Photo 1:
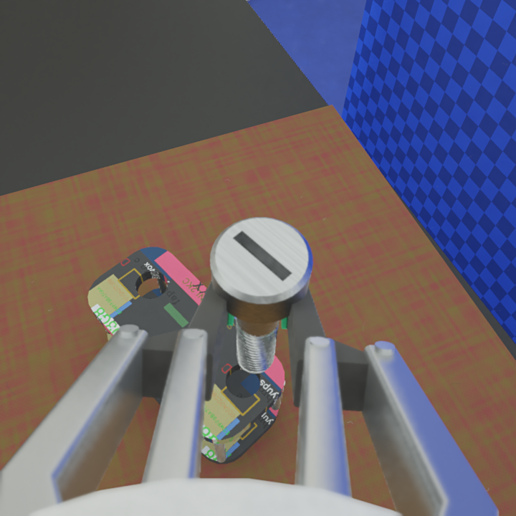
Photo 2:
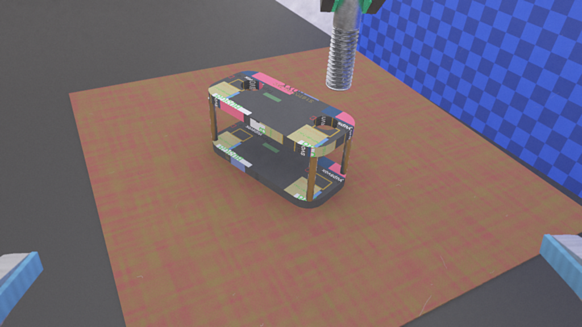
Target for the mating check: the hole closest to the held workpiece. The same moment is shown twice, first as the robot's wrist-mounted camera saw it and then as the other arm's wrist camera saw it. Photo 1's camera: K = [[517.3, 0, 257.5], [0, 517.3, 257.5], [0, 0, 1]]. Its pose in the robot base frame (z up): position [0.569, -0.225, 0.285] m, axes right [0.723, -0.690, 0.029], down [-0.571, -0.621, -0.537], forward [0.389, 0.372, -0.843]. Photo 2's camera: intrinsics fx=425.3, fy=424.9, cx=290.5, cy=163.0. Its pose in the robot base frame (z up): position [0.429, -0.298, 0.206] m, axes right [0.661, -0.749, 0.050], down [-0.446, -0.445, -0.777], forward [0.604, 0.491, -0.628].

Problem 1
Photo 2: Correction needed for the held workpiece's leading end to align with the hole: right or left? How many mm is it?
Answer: left, 4.5 mm
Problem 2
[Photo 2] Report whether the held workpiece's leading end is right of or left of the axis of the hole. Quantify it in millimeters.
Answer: right, 4.5 mm
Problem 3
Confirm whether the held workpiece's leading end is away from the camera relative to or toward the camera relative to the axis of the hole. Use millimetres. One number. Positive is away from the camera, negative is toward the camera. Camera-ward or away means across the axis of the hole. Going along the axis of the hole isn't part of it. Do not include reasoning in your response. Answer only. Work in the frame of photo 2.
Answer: 2.2
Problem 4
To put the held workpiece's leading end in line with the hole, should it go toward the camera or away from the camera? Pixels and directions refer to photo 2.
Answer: toward
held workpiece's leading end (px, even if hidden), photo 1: (255, 356)
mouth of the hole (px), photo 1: (243, 380)
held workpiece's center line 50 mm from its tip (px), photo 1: (258, 300)
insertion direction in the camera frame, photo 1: [-0.03, 0.54, 0.84]
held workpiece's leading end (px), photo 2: (338, 85)
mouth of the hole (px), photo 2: (326, 122)
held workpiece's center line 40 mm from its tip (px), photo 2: (346, 21)
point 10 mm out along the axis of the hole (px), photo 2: (327, 109)
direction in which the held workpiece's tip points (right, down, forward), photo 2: [-0.05, 0.78, 0.63]
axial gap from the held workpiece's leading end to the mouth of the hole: 26.9 mm
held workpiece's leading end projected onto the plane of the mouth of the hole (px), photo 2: (333, 121)
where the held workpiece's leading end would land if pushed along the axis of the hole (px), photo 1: (253, 378)
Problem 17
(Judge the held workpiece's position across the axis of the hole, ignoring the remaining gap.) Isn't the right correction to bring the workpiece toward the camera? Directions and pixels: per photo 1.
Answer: Yes
